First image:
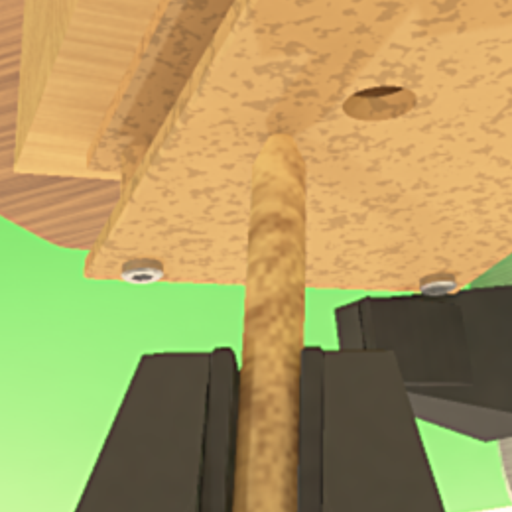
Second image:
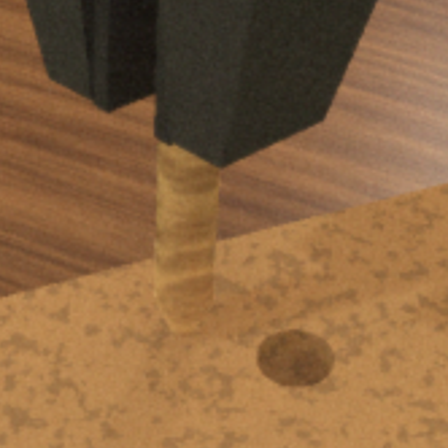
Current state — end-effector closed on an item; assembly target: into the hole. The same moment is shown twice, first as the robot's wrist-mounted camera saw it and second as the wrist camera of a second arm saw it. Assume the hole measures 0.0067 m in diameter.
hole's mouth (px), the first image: (379, 103)
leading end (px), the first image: (280, 141)
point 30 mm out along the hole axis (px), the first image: (426, 464)
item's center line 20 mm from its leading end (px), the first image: (272, 352)
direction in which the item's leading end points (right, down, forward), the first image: [0.00, -0.77, 0.64]
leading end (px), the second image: (182, 324)
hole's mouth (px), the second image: (295, 358)
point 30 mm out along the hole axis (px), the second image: (314, 65)
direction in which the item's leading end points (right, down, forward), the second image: [-0.04, 0.81, 0.59]
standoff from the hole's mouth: 0.6 mm
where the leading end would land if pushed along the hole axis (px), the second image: (182, 329)
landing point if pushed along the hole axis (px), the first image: (280, 135)
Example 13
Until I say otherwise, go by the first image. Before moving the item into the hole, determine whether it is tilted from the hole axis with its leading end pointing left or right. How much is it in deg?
5 degrees right
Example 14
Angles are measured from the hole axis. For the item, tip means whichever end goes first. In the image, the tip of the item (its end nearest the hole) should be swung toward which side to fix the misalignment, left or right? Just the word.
left
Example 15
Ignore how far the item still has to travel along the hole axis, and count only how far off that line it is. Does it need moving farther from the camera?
No.
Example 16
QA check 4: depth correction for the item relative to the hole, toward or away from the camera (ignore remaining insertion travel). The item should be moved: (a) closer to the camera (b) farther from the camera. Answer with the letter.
a
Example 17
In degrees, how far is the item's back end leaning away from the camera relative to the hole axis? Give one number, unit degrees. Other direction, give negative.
-8
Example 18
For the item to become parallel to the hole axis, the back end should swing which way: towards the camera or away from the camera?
away
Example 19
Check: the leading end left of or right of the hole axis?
left
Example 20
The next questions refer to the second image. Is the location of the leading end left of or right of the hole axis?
left
